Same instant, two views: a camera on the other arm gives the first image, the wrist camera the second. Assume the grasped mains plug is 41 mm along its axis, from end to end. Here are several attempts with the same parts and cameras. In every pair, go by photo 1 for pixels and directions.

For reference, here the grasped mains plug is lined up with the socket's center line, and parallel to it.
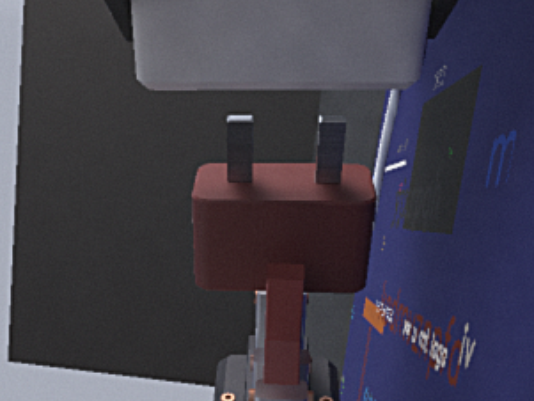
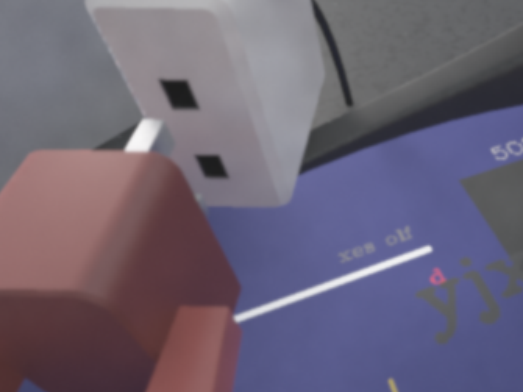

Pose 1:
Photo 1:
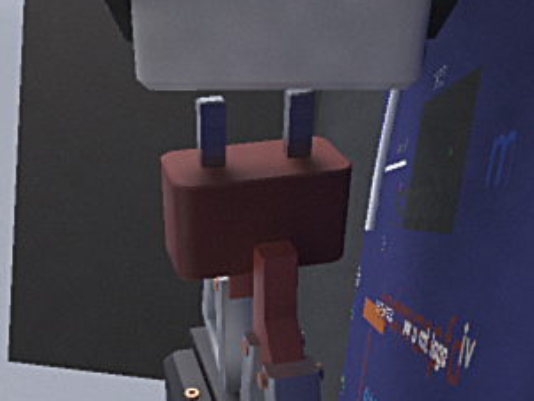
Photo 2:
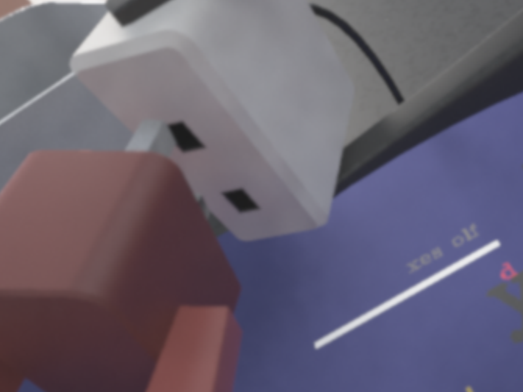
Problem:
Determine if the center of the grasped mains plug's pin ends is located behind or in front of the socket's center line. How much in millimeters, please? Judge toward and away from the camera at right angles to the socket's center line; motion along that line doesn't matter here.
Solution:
1.1 mm behind
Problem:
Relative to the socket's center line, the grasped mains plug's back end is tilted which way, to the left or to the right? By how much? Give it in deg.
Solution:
0 degrees
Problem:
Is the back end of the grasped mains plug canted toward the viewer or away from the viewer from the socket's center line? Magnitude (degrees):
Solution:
0 degrees

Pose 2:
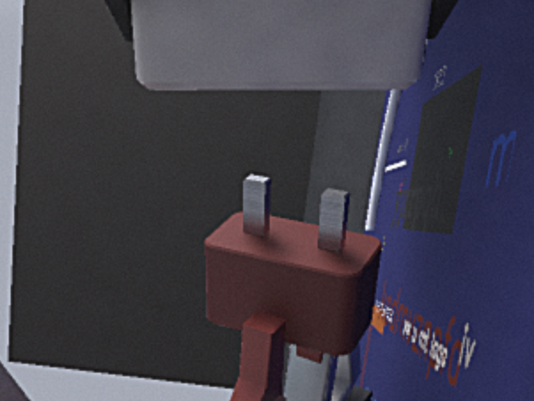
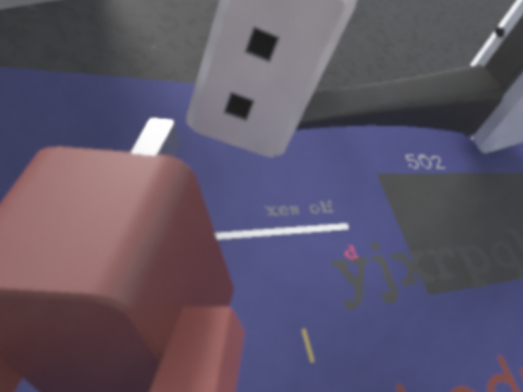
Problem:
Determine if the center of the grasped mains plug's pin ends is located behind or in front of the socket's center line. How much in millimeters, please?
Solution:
5.5 mm behind
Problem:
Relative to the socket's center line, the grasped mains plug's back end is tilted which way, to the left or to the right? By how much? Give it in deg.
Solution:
0 degrees
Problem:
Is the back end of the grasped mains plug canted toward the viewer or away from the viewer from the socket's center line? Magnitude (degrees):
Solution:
0 degrees

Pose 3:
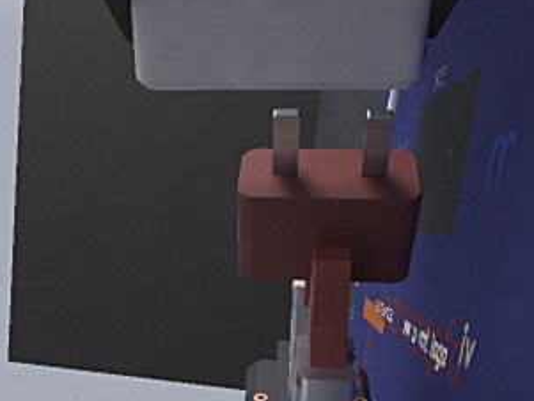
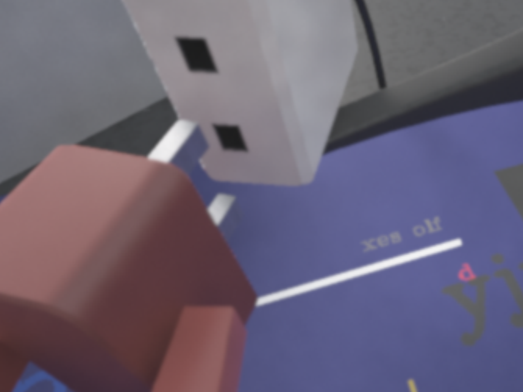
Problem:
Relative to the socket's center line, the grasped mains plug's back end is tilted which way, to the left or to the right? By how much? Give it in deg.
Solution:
0 degrees
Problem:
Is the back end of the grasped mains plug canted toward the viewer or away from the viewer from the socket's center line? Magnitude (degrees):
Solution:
8 degrees away

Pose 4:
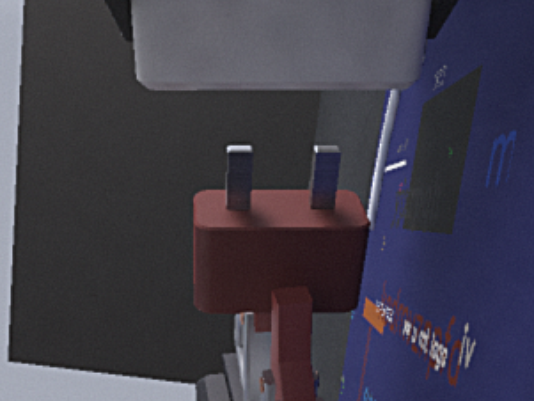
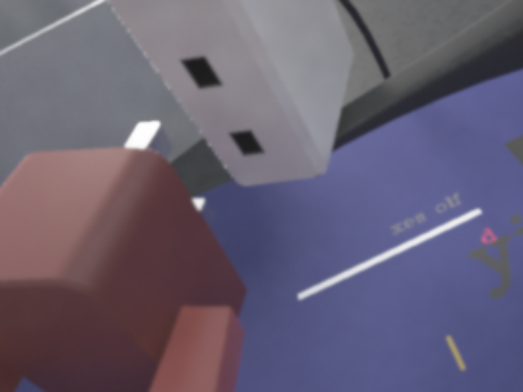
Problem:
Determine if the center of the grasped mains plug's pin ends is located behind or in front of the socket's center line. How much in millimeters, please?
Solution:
3.7 mm behind
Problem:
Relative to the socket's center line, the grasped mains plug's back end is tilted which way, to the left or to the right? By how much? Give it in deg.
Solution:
2 degrees left
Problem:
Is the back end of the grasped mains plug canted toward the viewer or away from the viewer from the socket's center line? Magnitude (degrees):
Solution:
1 degree toward
